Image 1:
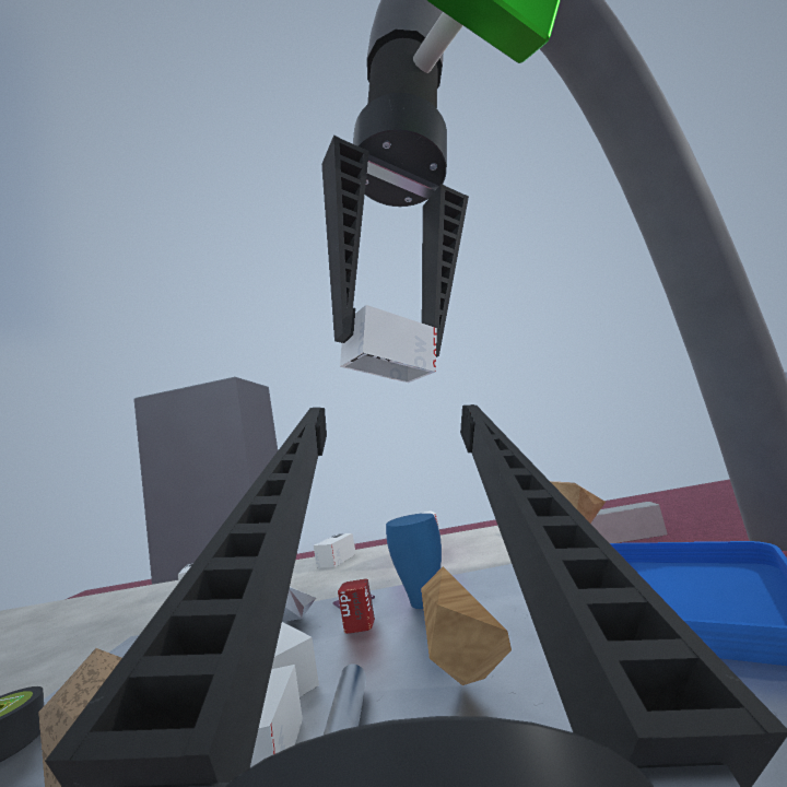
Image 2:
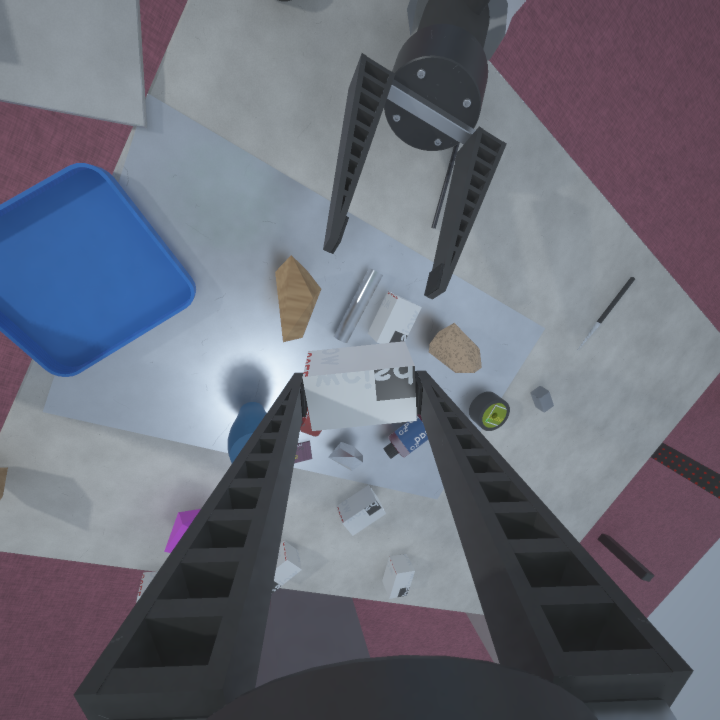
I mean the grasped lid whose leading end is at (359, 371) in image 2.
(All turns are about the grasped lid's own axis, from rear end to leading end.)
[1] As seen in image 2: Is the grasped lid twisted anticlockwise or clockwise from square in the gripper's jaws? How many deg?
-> Anticlockwise, 5°
